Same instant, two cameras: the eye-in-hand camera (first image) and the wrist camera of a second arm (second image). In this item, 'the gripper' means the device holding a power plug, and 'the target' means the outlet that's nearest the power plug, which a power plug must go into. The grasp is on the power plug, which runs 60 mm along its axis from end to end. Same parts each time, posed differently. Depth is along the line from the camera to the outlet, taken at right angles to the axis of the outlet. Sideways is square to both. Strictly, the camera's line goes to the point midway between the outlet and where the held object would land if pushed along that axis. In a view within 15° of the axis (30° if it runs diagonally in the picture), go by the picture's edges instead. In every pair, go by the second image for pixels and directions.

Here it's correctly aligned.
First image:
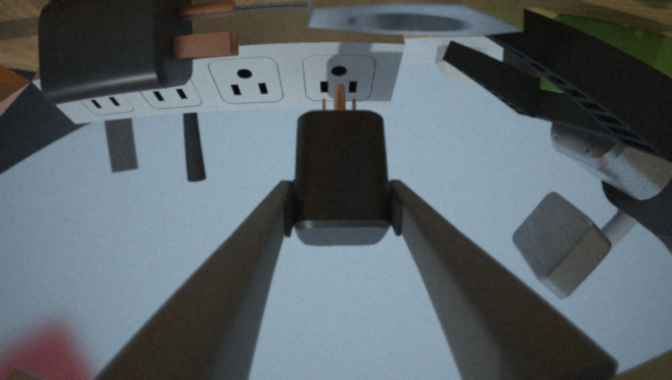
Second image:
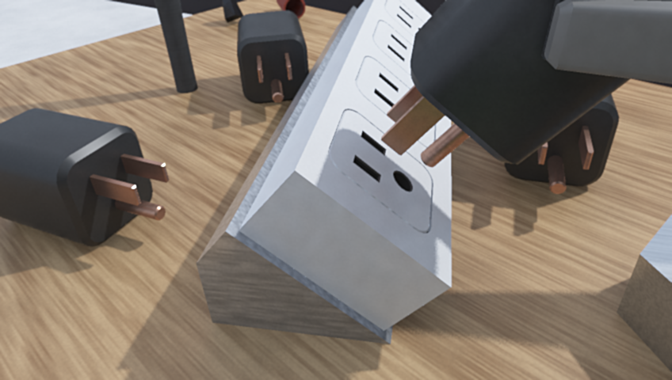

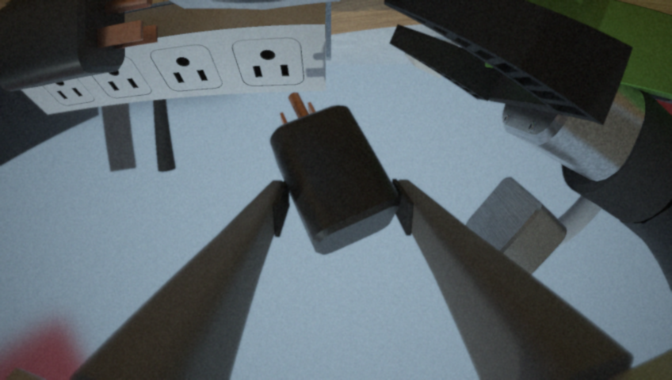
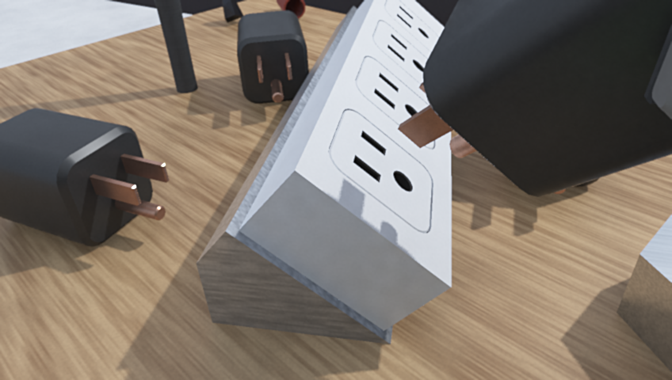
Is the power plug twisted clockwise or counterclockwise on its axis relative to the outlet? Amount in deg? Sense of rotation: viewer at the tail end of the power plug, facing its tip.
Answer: 0 degrees
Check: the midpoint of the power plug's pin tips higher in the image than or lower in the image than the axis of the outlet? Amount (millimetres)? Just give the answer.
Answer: Lower, 1.7 mm
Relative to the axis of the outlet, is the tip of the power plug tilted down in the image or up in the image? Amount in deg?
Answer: Up, 9 degrees
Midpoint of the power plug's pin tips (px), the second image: (436, 131)
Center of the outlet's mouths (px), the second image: (385, 167)
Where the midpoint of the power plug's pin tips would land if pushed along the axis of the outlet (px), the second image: (372, 189)

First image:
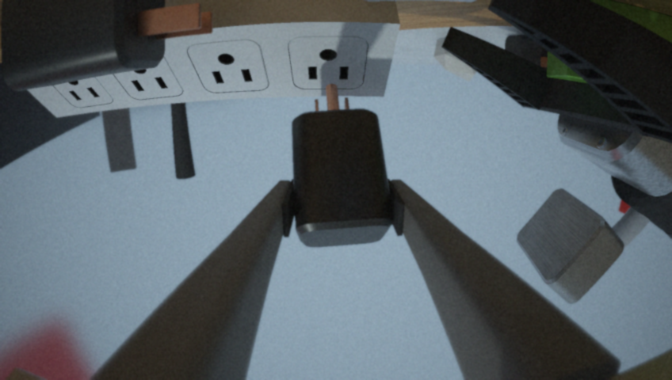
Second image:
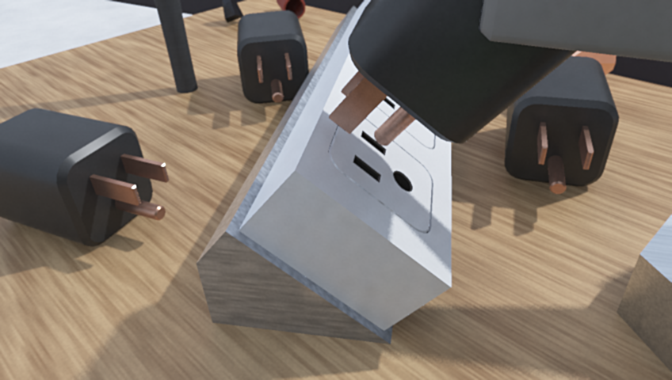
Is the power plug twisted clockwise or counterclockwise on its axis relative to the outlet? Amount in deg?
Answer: 0 degrees
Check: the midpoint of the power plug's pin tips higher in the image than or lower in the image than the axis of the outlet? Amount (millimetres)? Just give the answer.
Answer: Higher, 11.8 mm
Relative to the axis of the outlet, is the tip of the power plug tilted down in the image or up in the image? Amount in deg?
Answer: 0 degrees
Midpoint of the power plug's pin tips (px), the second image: (361, 124)
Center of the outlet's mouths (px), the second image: (385, 167)
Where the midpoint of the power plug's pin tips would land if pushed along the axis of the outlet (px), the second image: (346, 139)
